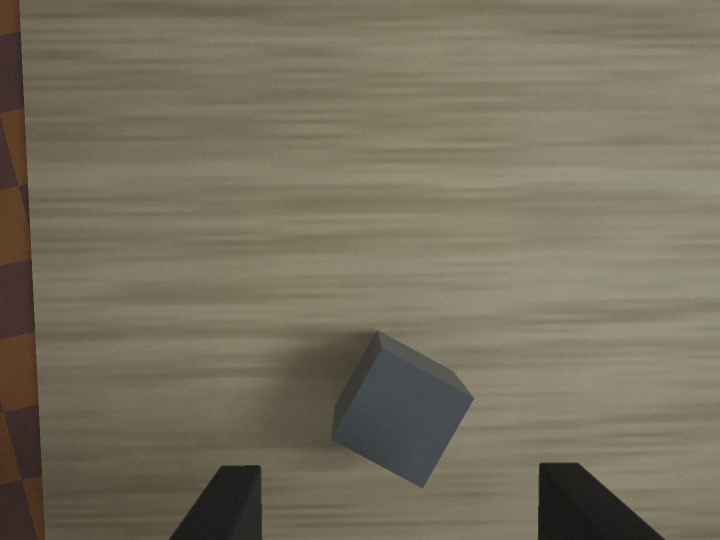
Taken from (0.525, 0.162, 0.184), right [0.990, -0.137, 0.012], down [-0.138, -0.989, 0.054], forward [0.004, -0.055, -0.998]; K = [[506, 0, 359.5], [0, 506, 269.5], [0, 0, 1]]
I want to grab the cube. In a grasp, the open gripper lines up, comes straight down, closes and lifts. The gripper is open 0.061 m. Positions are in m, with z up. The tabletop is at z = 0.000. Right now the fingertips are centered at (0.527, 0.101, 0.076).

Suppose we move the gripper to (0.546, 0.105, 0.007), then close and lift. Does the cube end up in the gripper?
No

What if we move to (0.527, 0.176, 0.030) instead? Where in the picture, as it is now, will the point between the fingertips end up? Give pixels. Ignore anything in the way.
(353, 195)

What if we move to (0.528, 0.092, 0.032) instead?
(394, 466)

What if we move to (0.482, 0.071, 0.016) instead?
(266, 523)
